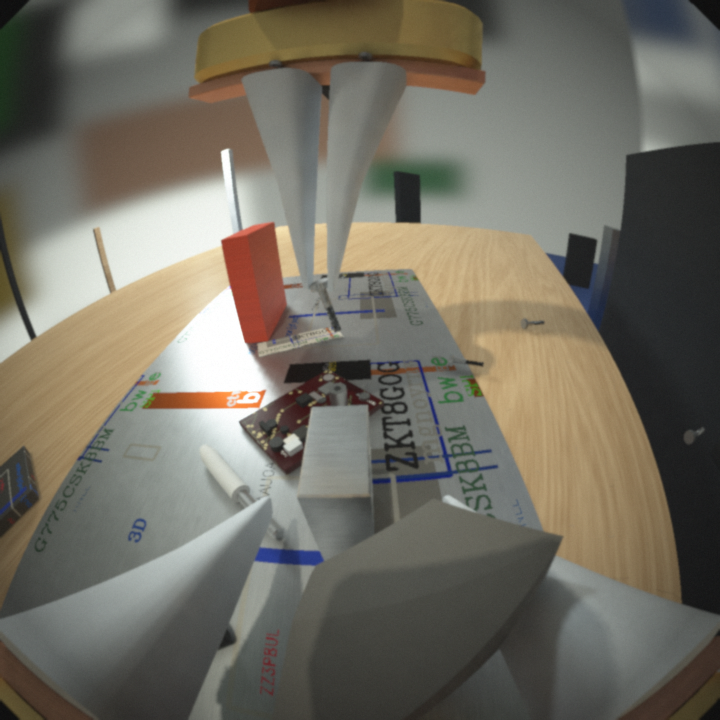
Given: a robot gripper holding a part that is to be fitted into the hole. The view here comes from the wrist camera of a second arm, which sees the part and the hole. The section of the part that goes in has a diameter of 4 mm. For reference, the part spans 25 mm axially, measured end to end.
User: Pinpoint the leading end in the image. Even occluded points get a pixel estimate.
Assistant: (337, 330)
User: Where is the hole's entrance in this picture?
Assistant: (337, 388)
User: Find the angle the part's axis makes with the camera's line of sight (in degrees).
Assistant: 69 degrees
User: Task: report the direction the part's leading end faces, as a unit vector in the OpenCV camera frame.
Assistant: [0.31, 0.82, 0.48]
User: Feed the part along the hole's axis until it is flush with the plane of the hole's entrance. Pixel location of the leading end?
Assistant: (344, 389)
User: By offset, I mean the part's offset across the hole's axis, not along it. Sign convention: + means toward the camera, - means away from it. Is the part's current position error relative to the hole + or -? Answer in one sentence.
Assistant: The error is +.
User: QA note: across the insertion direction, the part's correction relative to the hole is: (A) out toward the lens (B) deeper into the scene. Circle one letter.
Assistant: B
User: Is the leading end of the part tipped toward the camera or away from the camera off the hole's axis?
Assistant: toward
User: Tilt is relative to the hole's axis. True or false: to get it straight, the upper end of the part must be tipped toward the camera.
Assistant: True
